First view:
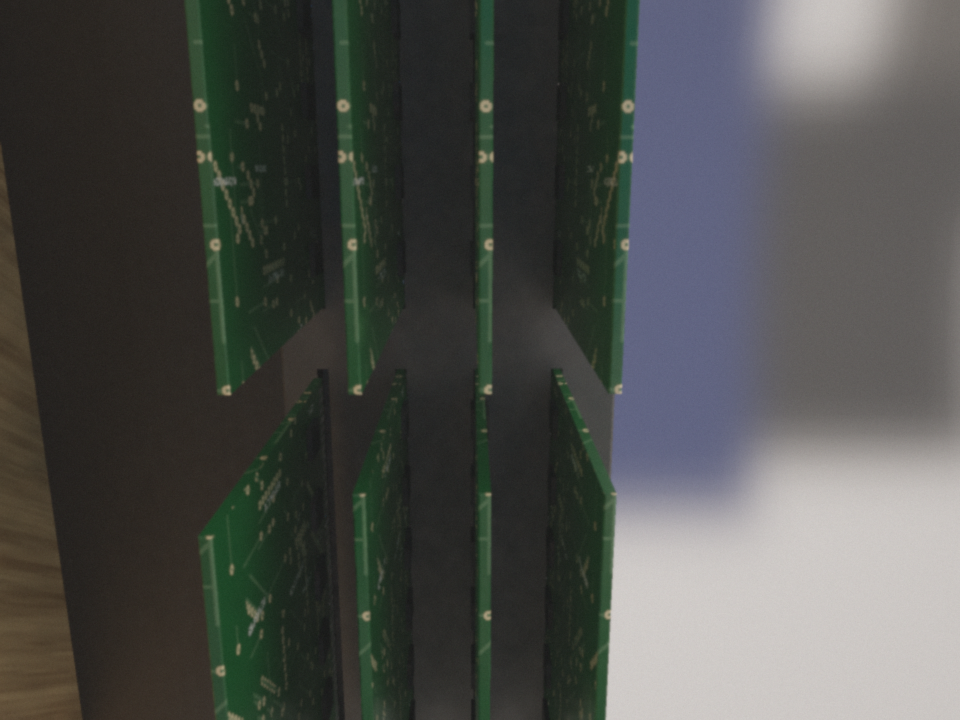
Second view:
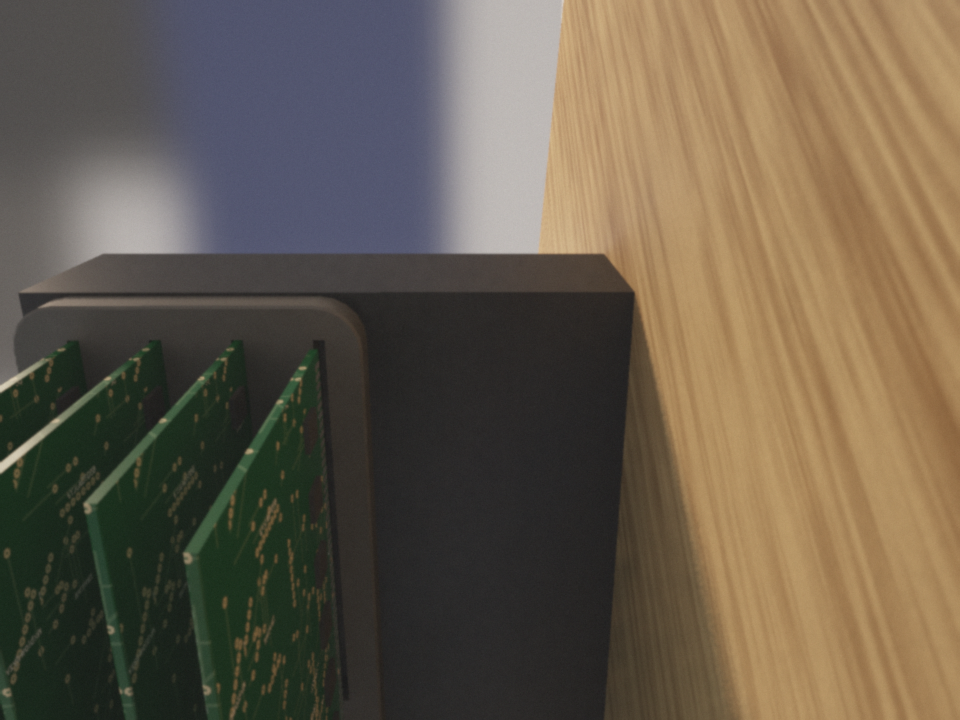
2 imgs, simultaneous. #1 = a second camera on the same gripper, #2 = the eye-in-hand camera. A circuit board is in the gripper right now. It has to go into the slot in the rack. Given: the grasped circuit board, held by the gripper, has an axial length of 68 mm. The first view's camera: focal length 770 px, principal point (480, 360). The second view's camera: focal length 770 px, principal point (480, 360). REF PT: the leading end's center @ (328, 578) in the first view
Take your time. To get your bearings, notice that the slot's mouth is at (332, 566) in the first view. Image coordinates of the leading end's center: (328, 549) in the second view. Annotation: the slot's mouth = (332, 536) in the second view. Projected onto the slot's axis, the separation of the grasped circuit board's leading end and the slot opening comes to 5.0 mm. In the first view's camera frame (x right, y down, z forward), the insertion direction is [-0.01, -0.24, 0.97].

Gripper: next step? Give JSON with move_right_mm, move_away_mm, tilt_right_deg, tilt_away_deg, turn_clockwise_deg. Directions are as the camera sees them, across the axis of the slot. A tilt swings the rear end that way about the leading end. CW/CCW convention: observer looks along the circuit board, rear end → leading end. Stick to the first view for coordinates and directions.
{"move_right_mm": 0.0, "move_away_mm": -0.1, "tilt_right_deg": 0, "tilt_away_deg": 0, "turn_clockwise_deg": 0}
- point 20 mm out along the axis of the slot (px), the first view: (314, 618)
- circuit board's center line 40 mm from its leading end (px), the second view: (285, 689)
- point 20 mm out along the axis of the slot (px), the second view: (315, 594)
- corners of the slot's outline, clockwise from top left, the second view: (313, 347), (325, 347), (349, 695), (339, 695)
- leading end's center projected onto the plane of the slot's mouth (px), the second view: (332, 536)
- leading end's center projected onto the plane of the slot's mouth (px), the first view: (332, 567)
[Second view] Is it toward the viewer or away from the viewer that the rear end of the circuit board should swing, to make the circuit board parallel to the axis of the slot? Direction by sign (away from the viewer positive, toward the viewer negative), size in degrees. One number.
0
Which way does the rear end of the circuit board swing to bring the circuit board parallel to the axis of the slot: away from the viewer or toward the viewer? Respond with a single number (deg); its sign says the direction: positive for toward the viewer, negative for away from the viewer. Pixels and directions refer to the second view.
0
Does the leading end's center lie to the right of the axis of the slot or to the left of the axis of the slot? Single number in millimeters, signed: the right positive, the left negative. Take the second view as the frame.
0.0
